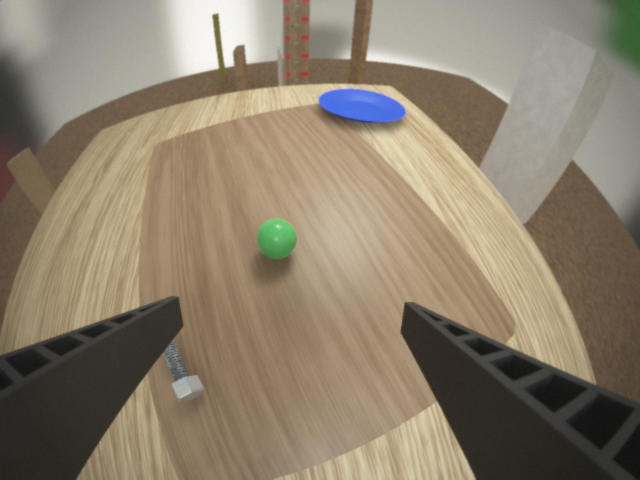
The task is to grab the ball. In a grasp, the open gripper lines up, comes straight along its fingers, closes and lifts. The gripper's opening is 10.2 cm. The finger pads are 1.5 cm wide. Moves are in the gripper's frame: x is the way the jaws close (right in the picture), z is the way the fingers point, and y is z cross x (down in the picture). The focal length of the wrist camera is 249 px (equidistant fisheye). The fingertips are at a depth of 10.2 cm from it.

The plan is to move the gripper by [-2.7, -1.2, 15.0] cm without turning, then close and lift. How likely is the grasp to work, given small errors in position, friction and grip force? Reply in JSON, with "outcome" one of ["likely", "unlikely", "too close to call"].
{"outcome": "likely"}

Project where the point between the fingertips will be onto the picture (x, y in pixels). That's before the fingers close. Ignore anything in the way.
[275, 240]

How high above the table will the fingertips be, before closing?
2.3 cm
